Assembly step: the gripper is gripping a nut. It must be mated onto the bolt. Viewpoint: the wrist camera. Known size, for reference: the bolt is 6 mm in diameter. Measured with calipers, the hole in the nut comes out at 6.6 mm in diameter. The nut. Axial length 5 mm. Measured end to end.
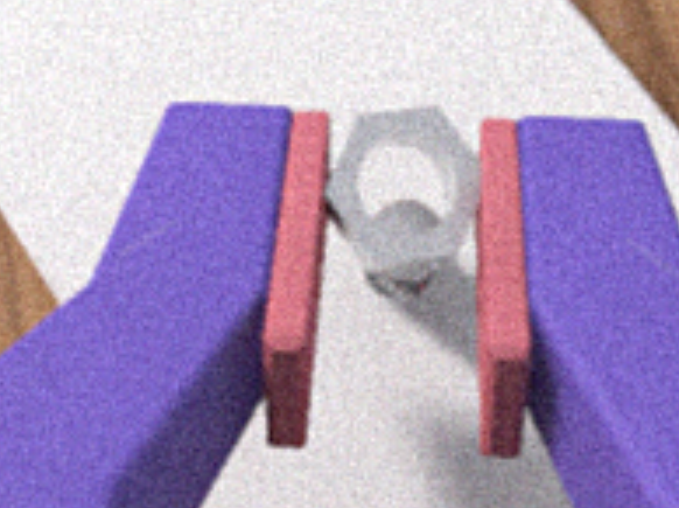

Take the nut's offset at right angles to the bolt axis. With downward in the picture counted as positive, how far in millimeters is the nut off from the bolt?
-2 mm

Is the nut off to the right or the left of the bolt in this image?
The left

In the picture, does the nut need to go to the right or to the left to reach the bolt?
It needs to go to the right.

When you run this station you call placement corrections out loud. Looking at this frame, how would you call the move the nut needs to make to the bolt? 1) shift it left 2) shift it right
2
